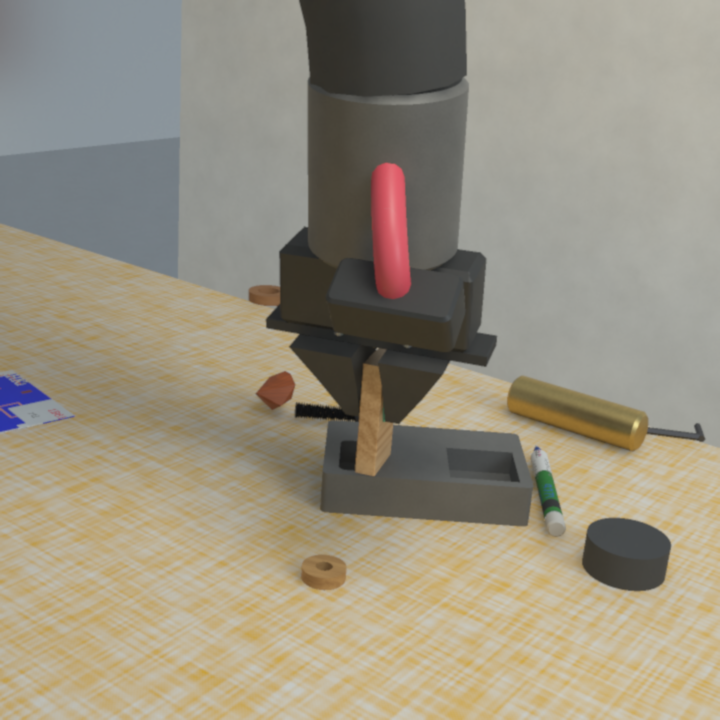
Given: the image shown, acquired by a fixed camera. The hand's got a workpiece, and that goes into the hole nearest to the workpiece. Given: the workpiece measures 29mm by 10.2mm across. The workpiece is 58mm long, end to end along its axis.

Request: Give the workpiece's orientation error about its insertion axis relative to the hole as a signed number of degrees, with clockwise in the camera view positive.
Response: 17.0°
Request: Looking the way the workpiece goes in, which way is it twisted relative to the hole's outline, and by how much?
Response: Clockwise, 17.0°
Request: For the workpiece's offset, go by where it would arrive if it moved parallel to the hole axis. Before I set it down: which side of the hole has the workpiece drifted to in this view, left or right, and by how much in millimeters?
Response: Right, 8.9 millimeters
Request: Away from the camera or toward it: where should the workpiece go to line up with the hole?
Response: Away from it
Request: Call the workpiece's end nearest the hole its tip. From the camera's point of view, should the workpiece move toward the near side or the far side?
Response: Toward the far side.
